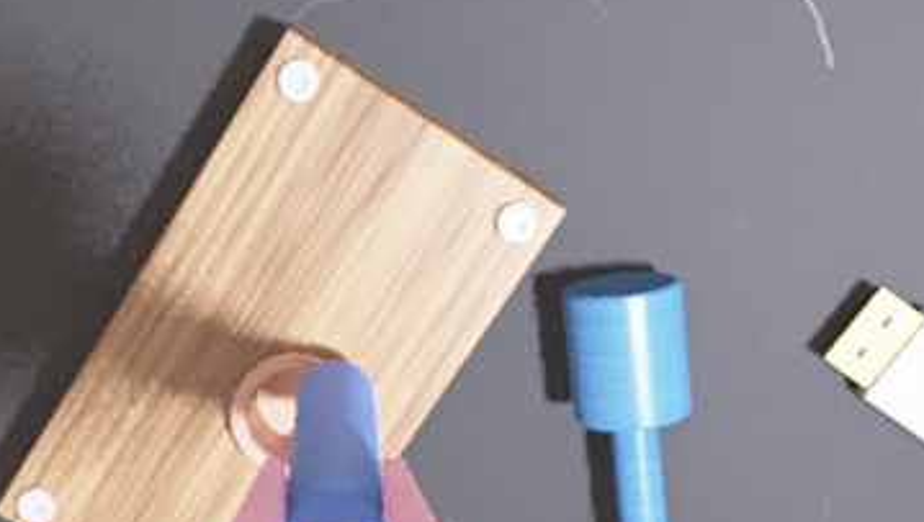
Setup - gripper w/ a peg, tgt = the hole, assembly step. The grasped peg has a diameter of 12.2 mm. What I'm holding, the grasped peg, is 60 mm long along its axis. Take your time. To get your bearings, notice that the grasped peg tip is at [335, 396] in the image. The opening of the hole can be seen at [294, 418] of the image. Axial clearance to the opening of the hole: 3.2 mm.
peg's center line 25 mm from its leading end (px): [335, 443]
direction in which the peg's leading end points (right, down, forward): [0.00, -0.26, 0.97]
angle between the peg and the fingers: 0°
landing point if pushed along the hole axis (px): [336, 391]
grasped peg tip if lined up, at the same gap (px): [292, 423]

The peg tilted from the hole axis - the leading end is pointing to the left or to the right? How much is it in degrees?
left, 3°

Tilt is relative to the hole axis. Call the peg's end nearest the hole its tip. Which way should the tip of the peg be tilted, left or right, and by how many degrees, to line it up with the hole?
Right, 3 degrees

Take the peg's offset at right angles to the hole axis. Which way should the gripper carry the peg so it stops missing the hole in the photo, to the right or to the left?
It should carry it to the left.

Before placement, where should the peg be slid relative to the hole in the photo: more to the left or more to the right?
It should be slid more to the left.

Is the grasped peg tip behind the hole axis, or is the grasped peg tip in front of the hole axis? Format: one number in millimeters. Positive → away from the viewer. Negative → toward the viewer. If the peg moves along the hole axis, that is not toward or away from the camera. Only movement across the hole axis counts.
-6.3
